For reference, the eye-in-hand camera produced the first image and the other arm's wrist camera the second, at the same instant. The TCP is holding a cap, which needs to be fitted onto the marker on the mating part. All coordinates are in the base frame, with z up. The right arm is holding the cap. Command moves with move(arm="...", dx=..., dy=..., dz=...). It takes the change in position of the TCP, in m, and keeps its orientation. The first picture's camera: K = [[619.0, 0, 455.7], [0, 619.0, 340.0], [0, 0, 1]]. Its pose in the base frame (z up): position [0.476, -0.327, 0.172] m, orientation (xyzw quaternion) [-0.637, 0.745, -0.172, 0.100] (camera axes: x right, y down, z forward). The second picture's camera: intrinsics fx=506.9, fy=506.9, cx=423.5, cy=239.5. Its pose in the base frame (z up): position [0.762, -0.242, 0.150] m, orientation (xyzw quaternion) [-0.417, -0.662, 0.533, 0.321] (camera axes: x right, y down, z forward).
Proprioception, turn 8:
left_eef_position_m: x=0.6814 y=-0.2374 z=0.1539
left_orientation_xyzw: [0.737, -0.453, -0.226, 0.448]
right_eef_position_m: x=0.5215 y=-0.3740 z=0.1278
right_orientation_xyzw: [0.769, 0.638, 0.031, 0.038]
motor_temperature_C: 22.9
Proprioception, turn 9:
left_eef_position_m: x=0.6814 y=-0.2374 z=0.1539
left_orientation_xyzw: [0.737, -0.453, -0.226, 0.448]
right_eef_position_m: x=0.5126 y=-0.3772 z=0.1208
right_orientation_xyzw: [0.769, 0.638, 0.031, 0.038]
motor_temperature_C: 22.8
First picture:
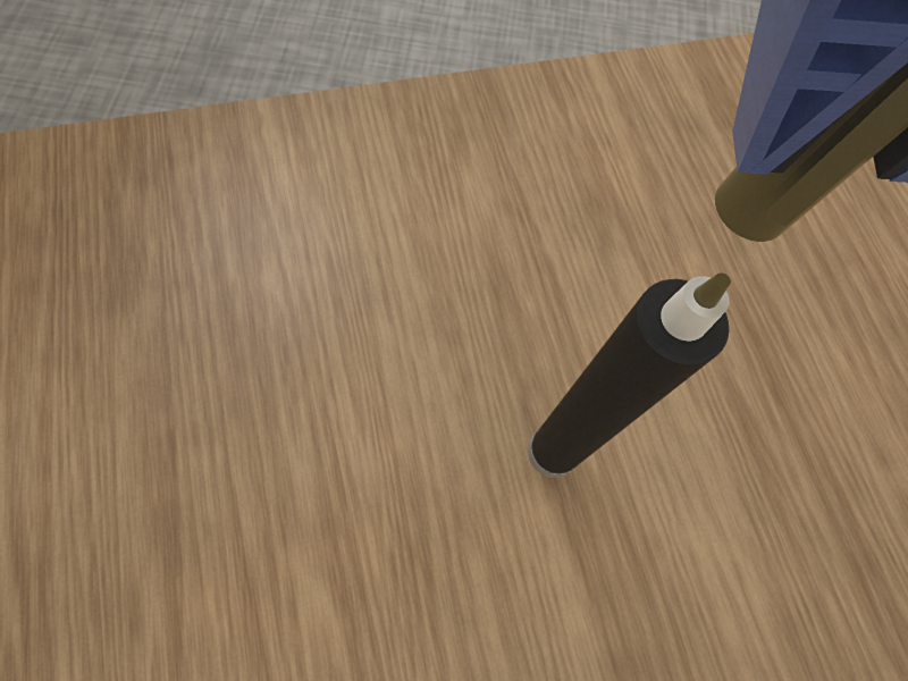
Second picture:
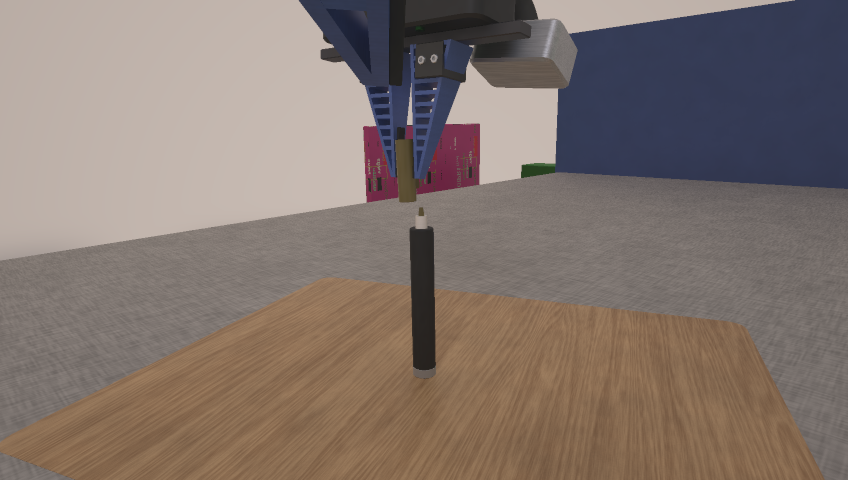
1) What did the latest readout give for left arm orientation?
[0.737, -0.453, -0.226, 0.448]

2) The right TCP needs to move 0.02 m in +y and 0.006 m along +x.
move(arm="right", dx=0.0060, dy=0.0200, dz=0.0000)

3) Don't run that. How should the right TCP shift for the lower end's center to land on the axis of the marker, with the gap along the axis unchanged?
move(arm="right", dx=-0.0076, dy=0.0044, dz=0.0000)
